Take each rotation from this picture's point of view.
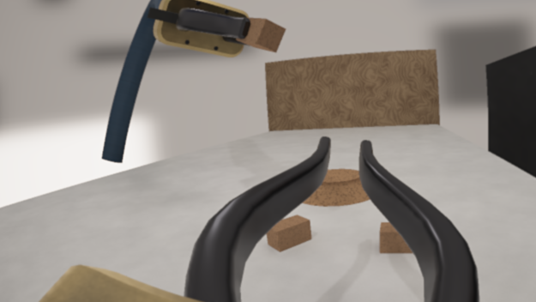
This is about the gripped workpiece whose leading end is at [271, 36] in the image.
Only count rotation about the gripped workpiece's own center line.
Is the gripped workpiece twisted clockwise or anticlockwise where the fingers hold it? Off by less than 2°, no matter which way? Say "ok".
Clockwise

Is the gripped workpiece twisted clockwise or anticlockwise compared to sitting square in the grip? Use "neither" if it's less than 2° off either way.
Clockwise

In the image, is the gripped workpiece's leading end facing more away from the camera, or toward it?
Toward
